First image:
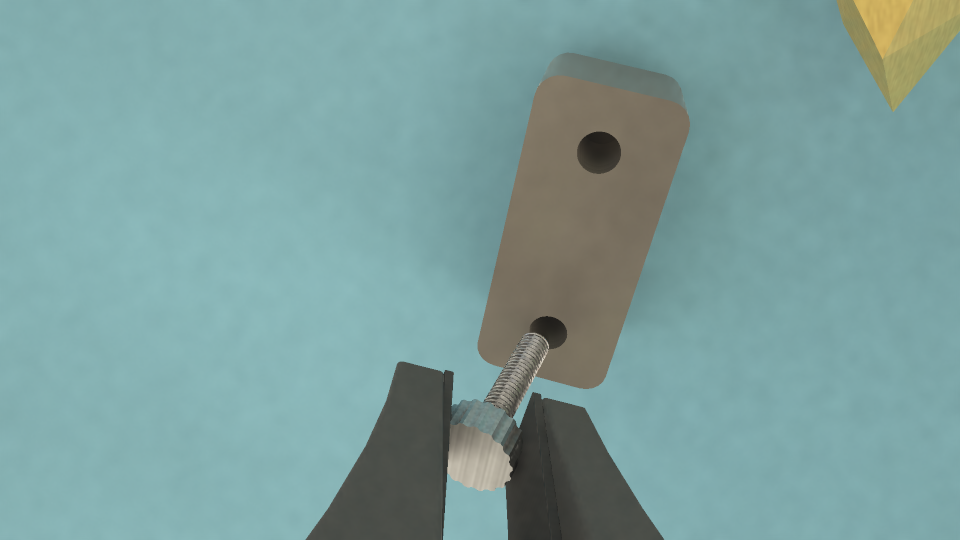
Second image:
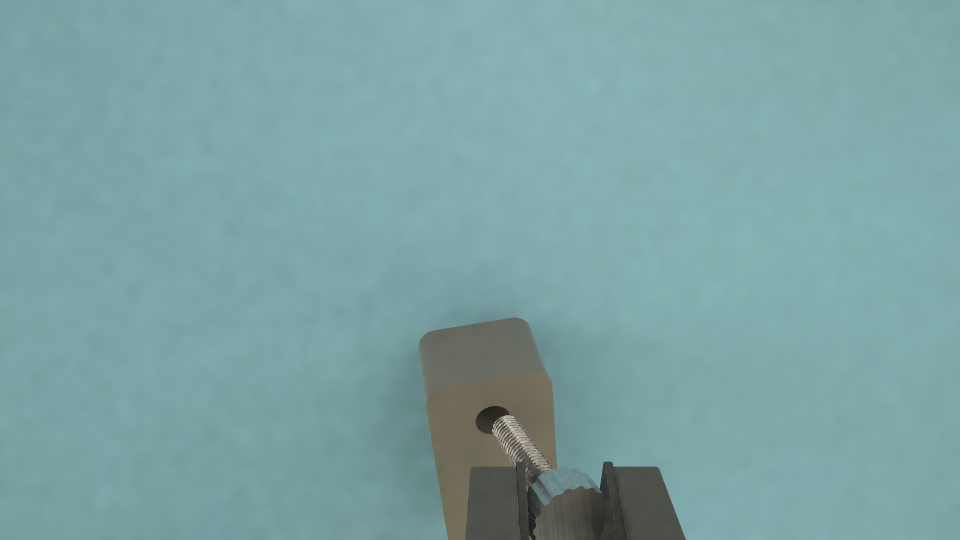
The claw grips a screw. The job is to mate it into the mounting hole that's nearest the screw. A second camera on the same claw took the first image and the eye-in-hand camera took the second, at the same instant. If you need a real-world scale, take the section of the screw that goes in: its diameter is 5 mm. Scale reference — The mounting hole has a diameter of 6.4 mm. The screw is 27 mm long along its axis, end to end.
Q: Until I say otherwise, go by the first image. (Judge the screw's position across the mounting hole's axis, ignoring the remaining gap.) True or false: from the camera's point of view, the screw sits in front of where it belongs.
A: False

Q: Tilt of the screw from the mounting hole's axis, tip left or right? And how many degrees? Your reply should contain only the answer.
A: right, 11°

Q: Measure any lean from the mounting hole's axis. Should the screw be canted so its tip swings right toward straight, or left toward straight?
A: Left

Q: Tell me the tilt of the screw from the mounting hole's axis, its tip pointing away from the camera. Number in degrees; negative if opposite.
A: -7
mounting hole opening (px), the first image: [547, 332]
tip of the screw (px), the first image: [535, 344]
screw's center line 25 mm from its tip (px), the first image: [475, 449]
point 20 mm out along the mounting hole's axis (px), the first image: [534, 405]
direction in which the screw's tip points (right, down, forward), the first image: [0.38, -0.49, 0.78]
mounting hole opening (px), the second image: [493, 420]
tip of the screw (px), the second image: [505, 427]
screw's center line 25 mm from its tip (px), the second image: [567, 515]
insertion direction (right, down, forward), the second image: [-0.15, -0.47, 0.87]
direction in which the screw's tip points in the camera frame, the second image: [-0.32, -0.31, 0.89]
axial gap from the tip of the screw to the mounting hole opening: 3.1 mm
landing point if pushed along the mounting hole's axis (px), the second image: [501, 415]
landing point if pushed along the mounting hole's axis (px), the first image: [537, 334]

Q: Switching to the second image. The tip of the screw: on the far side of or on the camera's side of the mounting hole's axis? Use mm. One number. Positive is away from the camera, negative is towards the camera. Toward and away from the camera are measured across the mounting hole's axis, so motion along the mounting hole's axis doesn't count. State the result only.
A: -0.6

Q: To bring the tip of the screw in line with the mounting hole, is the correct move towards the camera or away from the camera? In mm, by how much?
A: away, 0.6 mm
